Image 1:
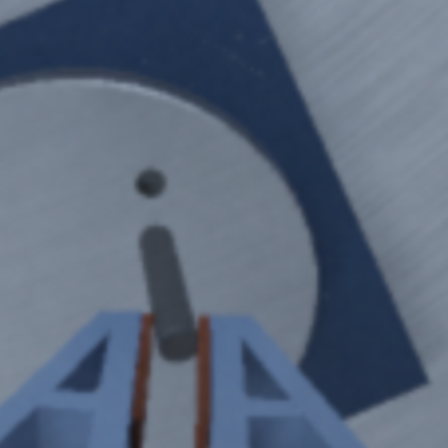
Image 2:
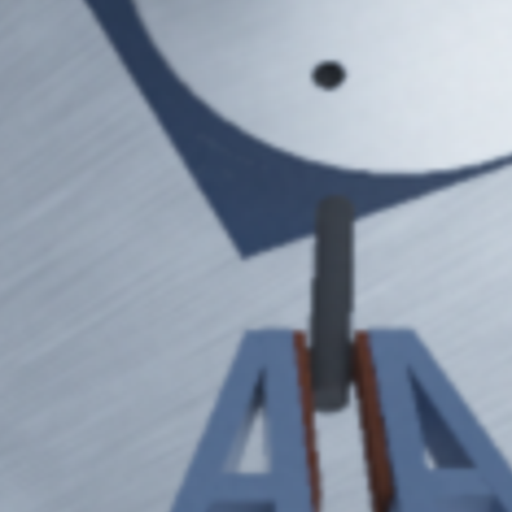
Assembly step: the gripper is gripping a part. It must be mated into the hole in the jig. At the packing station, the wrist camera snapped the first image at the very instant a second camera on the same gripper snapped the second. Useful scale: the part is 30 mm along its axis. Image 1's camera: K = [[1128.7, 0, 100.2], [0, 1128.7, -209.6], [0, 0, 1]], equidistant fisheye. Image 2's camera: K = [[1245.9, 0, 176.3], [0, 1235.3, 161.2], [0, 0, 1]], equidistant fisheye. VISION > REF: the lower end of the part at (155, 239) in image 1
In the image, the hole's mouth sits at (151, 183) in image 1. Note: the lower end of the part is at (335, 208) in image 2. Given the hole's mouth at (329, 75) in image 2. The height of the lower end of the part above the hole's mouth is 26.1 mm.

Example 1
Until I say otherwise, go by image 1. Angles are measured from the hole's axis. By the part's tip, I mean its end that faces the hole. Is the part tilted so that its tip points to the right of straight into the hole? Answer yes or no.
no
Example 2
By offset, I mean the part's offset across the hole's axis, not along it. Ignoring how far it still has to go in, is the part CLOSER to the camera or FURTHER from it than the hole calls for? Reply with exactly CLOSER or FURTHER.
CLOSER
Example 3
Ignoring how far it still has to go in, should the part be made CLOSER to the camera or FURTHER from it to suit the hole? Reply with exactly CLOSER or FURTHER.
FURTHER
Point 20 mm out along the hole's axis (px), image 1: (149, 234)
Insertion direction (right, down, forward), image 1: [0.05, -0.03, 1.00]
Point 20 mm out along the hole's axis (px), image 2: (340, 163)
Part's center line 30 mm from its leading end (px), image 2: (327, 398)
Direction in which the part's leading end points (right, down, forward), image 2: [0.12, -0.61, 0.79]
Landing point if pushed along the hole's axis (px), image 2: (322, 88)
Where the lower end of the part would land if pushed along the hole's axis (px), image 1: (156, 171)
